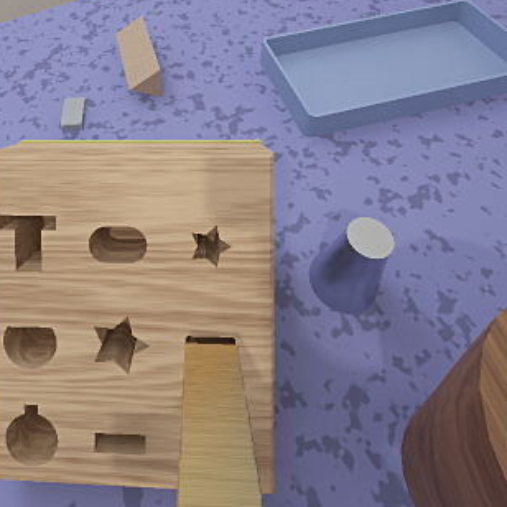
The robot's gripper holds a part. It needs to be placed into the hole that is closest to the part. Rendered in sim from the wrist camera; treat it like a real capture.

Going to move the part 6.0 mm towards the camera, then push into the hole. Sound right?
No. That move goes the wrong way. Move the part 6.0 mm away from the camera. Then slide it straight in.
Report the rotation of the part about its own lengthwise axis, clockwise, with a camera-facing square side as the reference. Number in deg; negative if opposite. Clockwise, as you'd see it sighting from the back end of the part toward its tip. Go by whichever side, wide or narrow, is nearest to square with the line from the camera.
+3
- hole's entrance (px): [210, 348]
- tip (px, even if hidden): [211, 354]
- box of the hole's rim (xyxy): [185, 336, 235, 360]
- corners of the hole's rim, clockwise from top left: [185, 336], [235, 337], [235, 360], [185, 358]
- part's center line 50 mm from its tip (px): [218, 481]
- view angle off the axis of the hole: 31°
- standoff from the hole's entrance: 14.1 mm
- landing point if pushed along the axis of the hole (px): [210, 332]
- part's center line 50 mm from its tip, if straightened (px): [219, 481]
